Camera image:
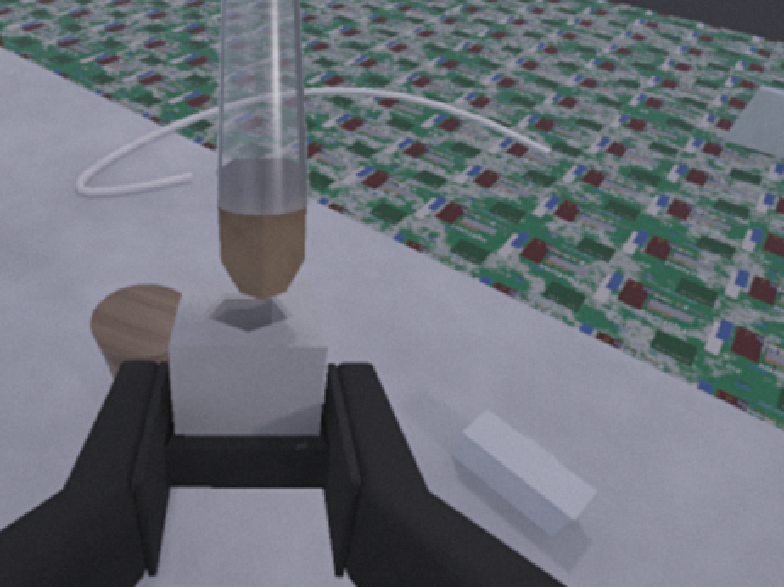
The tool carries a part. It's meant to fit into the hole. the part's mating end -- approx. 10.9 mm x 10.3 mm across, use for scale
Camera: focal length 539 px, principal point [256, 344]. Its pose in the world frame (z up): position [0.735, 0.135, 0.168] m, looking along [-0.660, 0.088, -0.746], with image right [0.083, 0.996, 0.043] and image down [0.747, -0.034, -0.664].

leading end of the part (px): [262, 289]
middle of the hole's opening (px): [248, 309]
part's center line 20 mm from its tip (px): [261, 133]
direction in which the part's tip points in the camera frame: [0.02, 0.86, 0.51]
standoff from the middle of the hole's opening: 4 mm
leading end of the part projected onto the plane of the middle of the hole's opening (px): [262, 314]
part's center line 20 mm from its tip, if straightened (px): [266, 133]
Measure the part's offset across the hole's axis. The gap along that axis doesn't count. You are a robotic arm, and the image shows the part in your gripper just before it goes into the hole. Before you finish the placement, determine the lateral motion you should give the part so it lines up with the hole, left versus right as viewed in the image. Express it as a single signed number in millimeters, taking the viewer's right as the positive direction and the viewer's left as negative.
-2 mm
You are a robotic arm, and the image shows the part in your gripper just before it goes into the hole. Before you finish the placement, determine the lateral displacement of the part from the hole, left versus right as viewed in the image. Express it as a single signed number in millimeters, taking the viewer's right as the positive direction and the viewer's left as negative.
+2 mm
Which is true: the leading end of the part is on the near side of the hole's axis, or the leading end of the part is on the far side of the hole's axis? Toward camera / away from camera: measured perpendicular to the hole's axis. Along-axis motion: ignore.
near side
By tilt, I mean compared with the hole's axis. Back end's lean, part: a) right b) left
b
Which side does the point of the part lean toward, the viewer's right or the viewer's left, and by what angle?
The viewer's right, 2°
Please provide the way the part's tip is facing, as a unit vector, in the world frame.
[0.31, 0.03, -0.95]
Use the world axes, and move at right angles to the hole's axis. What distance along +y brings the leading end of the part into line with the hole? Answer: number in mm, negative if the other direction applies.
-2
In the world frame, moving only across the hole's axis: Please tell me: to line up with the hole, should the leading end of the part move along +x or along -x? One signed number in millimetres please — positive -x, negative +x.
1
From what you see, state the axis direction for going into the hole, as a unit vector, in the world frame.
[0.31, 0.00, -0.95]
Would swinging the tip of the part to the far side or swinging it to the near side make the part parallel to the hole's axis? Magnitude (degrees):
0°
